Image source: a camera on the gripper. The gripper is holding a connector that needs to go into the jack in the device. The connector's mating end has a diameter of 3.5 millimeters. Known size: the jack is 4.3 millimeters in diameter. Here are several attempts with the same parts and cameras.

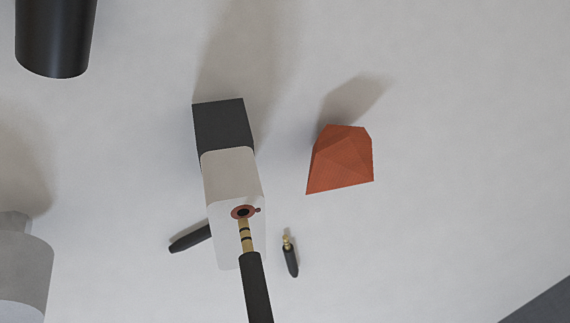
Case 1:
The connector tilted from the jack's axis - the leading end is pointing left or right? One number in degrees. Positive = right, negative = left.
0
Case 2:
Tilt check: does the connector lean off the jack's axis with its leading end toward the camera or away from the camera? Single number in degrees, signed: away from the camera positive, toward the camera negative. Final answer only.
-2
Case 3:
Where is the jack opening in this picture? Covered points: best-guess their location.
(243, 212)

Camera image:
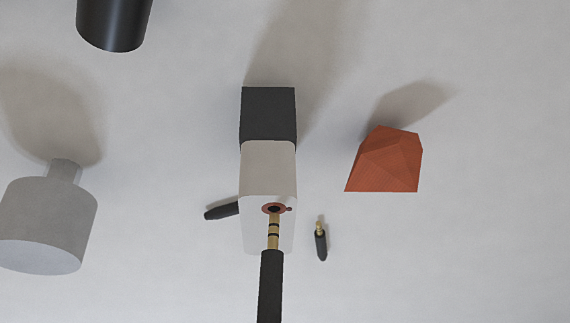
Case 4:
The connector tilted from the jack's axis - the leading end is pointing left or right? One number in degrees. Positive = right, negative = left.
3
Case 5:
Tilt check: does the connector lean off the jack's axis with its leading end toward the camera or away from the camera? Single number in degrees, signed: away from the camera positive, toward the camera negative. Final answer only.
0
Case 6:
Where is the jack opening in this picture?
(274, 208)

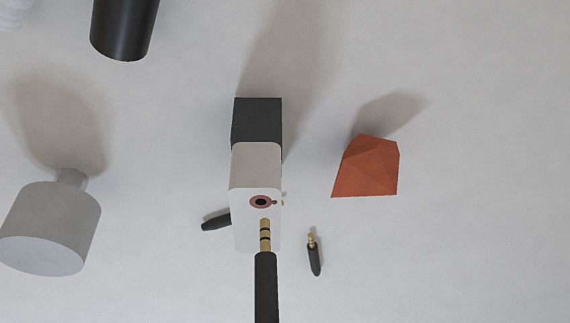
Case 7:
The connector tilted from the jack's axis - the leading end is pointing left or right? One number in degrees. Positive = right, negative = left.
-2
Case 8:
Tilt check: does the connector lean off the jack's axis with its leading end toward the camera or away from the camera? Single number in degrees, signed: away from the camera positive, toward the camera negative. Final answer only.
0
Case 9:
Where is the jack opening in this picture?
(260, 201)

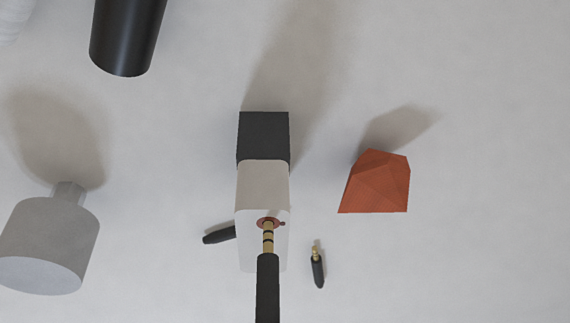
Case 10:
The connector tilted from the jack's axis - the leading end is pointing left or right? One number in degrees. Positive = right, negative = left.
0
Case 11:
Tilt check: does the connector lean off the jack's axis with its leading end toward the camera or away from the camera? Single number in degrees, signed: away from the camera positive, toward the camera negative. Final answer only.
3
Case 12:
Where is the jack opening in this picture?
(268, 223)
